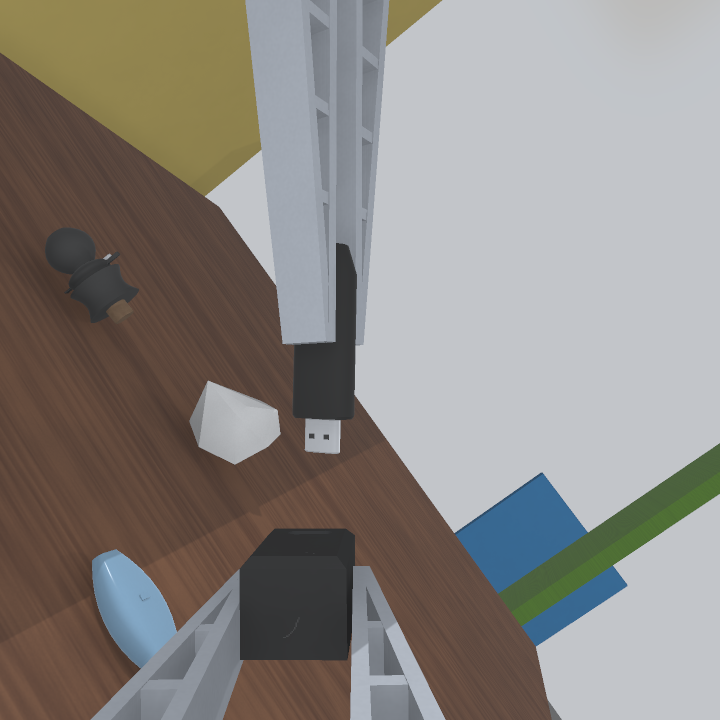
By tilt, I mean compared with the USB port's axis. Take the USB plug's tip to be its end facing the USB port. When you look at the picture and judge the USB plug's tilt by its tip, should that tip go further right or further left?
The tip should go further right.
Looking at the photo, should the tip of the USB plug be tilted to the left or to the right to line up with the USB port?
To the right.
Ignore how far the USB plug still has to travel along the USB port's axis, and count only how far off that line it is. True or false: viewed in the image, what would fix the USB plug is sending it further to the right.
False
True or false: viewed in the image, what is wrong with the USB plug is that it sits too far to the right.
True
